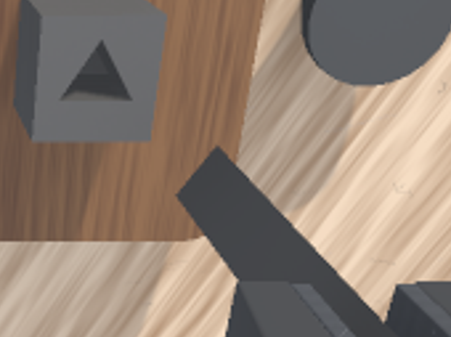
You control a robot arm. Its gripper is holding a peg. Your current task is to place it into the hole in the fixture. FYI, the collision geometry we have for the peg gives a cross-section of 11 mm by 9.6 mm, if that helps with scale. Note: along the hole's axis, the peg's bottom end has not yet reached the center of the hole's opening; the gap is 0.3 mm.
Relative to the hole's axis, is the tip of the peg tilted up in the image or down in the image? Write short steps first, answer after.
Tip at (210, 178)
30 mm back along its center line: (289, 271)
If it were straight, that would be at (289, 263)
The difference has a component of 7.5 px down in the image
At about 6.44 px/mm, that's 7.5 / 6.44 = 1.2 mm
Its tail end leans asin(1.2 / 30) = 2° that way, so its tip points up in the image
=> Up

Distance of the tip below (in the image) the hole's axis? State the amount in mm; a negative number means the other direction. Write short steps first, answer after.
Tip at (210, 178), hole at (97, 80)
Gap along the axis ≈ 0.3 mm
Pushed straight in, it lands at (209, 177)
Its miss has a component of 96.6 px down in the image
Scale that way ≈ 5.64 px/mm
Offset = 96.6 / 5.64 = 17.1 mm
=> 17.1

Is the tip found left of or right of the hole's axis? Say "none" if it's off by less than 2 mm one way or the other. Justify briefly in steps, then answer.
Tip at (210, 178), hole at (97, 80)
Gap along the axis ≈ 0.3 mm
Pushed straight in, it lands at (209, 177)
Its miss has a component of 126.6 px right
Scale that way ≈ 6.01 px/mm
Offset = 126.6 / 6.01 = 21.1 mm
=> Right

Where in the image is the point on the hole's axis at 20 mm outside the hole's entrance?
(132, 121)

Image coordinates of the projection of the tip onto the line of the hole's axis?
(97, 81)
